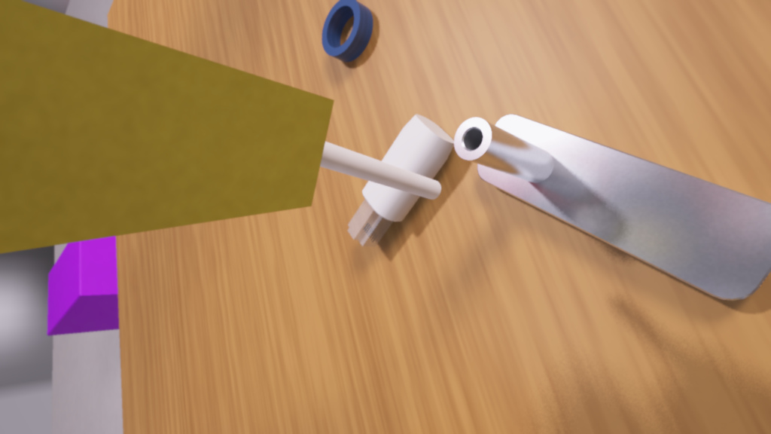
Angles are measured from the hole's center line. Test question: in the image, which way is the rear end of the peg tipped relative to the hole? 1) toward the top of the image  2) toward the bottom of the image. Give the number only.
1

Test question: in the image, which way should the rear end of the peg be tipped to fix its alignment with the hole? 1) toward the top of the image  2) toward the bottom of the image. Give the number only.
2

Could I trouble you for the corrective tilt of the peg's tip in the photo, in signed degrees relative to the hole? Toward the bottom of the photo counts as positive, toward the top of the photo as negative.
-3°

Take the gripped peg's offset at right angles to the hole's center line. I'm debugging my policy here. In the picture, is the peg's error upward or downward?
Downward

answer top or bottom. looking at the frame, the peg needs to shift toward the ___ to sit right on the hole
top
